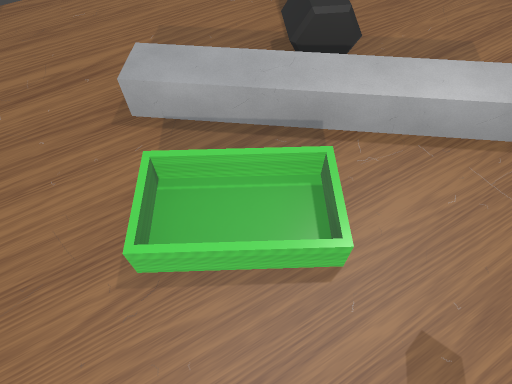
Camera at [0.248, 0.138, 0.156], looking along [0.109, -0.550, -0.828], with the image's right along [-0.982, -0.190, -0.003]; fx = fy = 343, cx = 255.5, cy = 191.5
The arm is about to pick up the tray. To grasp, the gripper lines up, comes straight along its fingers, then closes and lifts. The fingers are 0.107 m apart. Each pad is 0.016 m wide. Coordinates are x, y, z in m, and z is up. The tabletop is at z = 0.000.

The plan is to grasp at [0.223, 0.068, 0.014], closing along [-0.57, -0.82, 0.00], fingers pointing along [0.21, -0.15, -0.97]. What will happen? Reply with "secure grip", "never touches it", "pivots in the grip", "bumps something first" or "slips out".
slips out
